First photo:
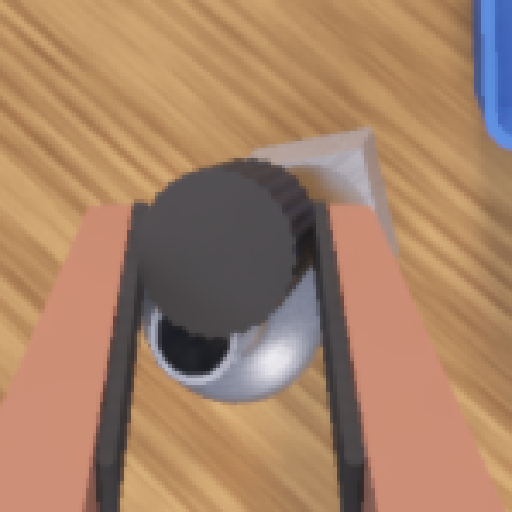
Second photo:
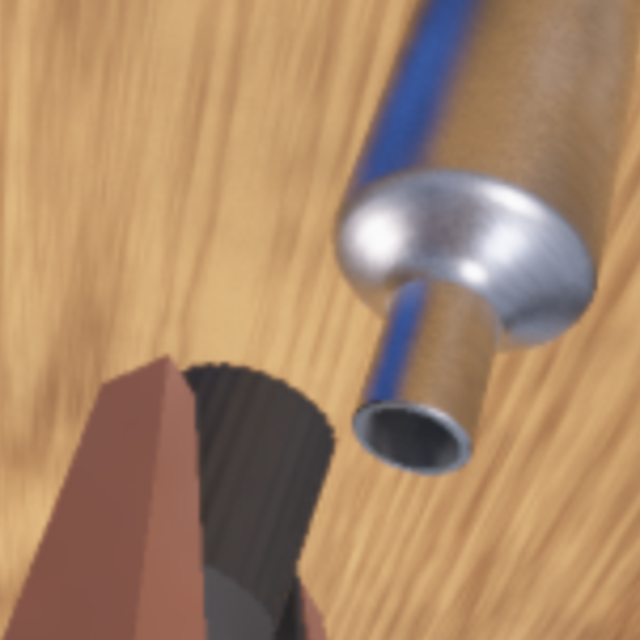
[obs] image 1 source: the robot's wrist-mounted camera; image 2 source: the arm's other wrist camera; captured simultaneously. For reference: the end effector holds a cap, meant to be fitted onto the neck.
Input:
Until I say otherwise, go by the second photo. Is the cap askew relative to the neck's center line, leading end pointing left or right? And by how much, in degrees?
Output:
0°
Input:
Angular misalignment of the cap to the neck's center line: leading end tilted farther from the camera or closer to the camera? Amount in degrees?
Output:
0°
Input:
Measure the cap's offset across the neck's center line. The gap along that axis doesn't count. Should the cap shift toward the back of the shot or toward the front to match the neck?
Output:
Toward the front
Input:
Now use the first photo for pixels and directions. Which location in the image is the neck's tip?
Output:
(193, 335)
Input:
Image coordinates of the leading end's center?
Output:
(249, 229)
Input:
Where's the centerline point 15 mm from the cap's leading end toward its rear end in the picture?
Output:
(223, 246)
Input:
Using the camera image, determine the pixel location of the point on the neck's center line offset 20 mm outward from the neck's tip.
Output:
(147, 377)
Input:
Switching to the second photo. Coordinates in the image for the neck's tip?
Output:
(410, 439)
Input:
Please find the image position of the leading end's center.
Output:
(250, 419)
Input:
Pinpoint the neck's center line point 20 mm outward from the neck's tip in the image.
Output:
(355, 635)
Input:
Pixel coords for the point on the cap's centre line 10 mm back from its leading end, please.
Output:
(216, 508)
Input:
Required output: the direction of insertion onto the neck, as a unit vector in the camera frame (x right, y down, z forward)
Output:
[0.33, -0.66, 0.68]
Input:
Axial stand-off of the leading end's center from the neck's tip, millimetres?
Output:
2 mm
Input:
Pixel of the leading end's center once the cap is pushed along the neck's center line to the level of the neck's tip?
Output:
(256, 402)
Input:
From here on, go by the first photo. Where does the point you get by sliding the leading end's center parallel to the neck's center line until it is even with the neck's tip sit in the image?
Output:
(252, 227)
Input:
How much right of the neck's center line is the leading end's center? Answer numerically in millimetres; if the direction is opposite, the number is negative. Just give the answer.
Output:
+7
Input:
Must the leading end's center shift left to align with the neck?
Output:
yes
